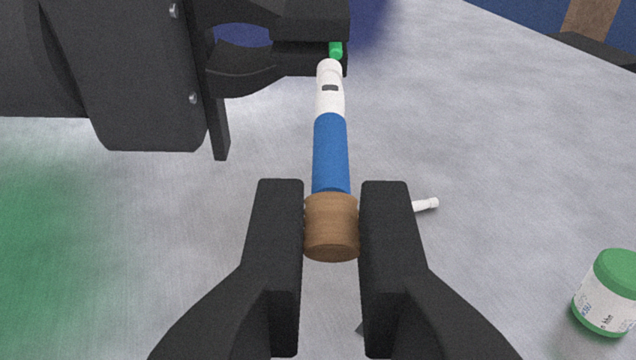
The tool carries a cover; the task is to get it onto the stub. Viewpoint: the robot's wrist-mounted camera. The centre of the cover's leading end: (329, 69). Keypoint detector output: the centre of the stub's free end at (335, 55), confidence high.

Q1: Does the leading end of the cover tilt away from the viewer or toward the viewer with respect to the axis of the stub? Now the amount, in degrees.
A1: Away, 1°
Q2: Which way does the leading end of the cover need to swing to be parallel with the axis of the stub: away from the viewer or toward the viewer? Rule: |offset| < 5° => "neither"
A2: neither
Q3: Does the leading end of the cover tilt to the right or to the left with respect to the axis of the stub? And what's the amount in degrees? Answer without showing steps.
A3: 0°
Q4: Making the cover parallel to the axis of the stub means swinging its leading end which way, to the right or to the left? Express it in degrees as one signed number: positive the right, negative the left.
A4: 0
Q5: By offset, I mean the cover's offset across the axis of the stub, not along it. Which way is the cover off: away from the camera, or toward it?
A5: away
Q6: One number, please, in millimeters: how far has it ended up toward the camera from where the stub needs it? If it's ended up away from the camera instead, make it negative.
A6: -1.3 mm
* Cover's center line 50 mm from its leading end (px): (330, 155)
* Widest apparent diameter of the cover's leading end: 25 px
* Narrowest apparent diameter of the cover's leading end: 23 px
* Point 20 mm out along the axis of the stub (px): (337, 82)
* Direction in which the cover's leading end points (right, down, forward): [0.00, -0.66, 0.75]
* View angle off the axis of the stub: 26°
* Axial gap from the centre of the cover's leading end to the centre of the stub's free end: 8.4 mm
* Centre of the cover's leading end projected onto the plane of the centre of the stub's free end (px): (329, 59)
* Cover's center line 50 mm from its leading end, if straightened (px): (331, 157)
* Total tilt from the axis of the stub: 1°
